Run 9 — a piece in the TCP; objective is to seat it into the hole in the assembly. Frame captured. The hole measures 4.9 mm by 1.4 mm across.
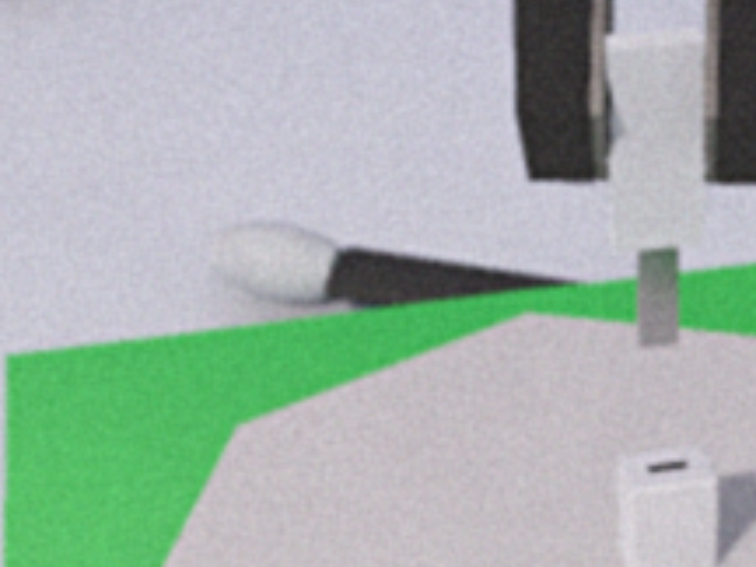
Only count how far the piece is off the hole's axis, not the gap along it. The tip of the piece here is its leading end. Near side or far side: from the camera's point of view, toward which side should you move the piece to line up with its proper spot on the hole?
Far side

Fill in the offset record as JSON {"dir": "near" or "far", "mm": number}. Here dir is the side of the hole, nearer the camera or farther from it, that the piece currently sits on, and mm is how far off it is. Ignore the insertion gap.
{"dir": "near", "mm": 1}

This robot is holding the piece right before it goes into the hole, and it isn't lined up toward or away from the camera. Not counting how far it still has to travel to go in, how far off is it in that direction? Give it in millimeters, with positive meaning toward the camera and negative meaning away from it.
+1 mm

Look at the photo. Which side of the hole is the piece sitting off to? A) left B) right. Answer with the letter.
A

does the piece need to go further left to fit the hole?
no

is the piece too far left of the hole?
yes
